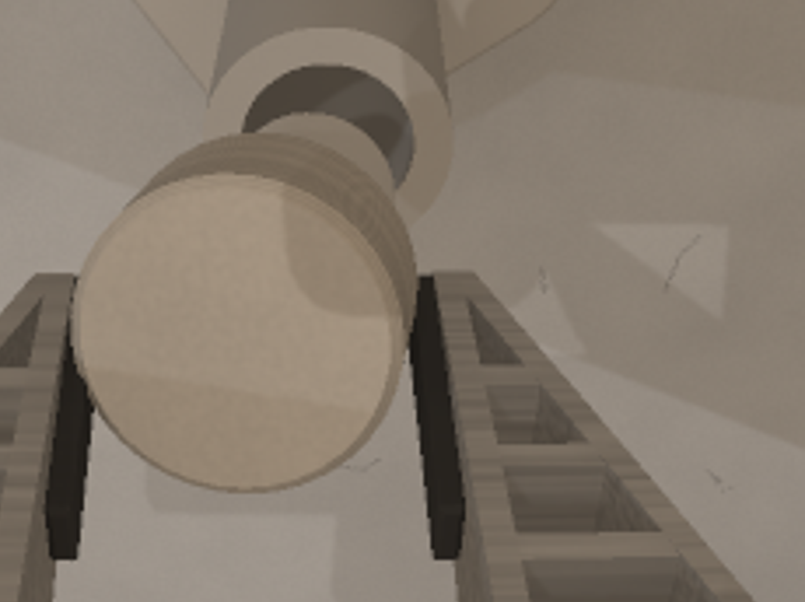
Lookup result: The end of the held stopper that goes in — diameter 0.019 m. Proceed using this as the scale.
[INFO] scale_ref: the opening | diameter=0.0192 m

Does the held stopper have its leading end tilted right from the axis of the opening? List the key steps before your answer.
Leading end at (311, 195)
30 mm back along its center line: (266, 279)
If it were straight, that would be at (302, 348)
The difference has a component of 38.7 px left
At about 11.39 px/mm, that's 38.7 / 11.39 = 3.4 mm
Its tail end leans asin(3.4 / 30) = 7° that way, so its leading end points right
Answer: yes
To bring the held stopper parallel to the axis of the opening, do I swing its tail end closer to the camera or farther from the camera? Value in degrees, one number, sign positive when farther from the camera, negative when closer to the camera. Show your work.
Leading end at (311, 195)
30 mm back along its center line: (266, 279)
If it were straight, that would be at (302, 348)
The difference has a component of 62.2 px closer to the camera
At about 9.76 px/mm, that's 62.2 / 9.76 = 6.4 mm
Its tail end leans asin(6.4 / 30) = 12° that way, so its leading end points farther from the camera
Answer: +12
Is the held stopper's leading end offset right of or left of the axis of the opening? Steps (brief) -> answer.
Leading end at (311, 195), opening at (327, 144)
Gap along the axis ≈ 11.5 mm
Pushed straight in, it lands at (313, 148)
Its miss has a component of 13.5 px left
Scale that way ≈ 9.07 px/mm
Offset = 13.5 / 9.07 = 1.5 mm
Answer: left
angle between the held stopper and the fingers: 21 degrees
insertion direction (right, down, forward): [0.07, -0.52, 0.85]
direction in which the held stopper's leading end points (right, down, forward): [0.18, -0.32, 0.93]
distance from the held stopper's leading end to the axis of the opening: 1.6 mm
